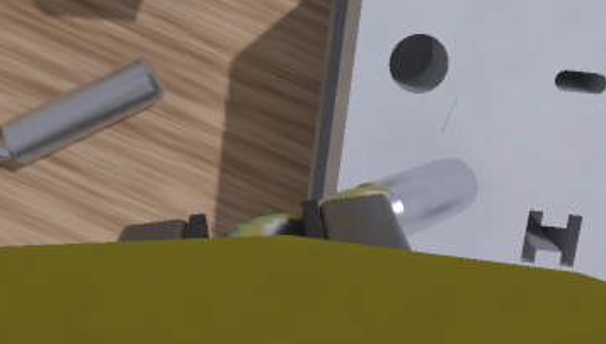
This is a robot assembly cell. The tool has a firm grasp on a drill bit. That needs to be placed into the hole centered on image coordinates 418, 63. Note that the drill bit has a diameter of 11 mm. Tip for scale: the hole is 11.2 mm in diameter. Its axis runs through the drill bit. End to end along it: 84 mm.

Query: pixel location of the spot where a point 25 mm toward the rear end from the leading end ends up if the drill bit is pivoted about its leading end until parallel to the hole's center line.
x=475, y=218

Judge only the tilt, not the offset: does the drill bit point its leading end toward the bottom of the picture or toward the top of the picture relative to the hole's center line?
Down

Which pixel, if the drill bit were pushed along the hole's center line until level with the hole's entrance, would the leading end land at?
x=448, y=181

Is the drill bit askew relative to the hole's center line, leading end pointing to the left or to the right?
Right

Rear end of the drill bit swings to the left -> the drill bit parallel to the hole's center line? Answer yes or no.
No

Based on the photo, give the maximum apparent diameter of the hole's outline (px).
61 px

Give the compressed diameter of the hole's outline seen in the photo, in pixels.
58 px

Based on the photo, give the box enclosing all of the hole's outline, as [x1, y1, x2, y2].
[389, 33, 448, 93]

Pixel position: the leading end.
x=451, y=185

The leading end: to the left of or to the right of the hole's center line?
Right

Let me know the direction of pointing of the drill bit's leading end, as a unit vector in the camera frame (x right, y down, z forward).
[0.50, -0.18, 0.85]

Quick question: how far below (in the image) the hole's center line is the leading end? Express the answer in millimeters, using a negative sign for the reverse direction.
+22.5

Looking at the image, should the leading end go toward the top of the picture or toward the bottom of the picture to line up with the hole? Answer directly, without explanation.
Up
